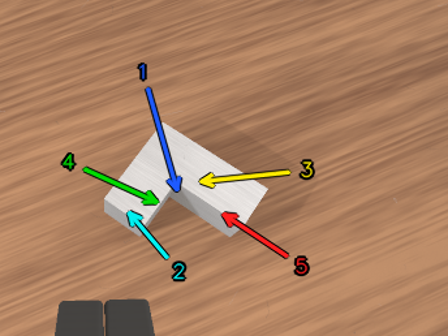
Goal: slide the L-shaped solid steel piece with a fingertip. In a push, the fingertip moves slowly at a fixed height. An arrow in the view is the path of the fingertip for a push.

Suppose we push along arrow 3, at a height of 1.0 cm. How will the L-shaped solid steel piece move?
It slides, and turns clockwise by about 15° (seen from above).
